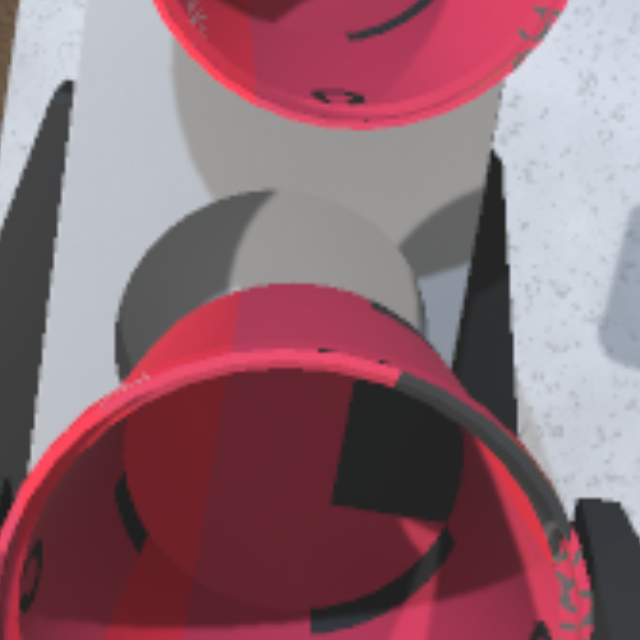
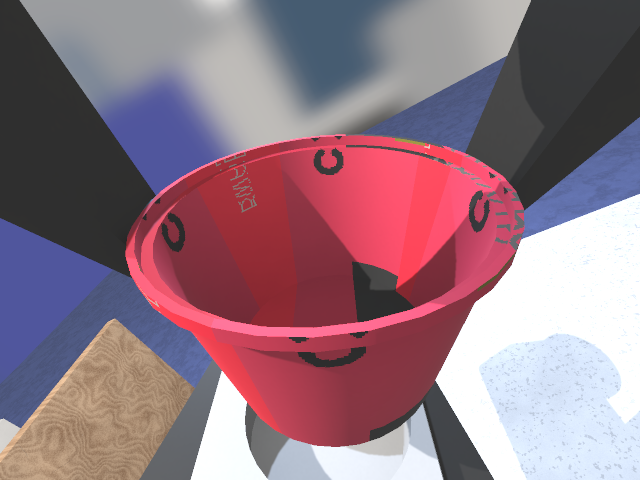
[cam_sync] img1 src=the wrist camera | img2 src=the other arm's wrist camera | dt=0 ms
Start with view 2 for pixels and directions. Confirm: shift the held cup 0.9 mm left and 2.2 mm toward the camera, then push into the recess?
No. That move goes the wrong way. Swing the held cup's back end 6° right, pivoting on its leading end. Shift the held cup 0.9 mm left and 2.2 mm away from the camera. Then slide it straight in.
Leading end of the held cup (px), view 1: (293, 452)
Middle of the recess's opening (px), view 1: (272, 342)
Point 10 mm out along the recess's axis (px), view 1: (277, 370)
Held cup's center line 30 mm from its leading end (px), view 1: (288, 600)
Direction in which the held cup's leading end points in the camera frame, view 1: [0.02, -0.20, 0.98]
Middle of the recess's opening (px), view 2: (327, 405)
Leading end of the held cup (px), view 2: (334, 340)
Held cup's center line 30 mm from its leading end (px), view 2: (322, 221)
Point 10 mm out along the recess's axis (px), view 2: (328, 383)
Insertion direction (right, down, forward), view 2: [-0.01, 0.83, 0.55]
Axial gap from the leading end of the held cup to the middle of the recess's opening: 29.4 mm
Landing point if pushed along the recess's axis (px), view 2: (330, 413)
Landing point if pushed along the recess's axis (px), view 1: (275, 358)
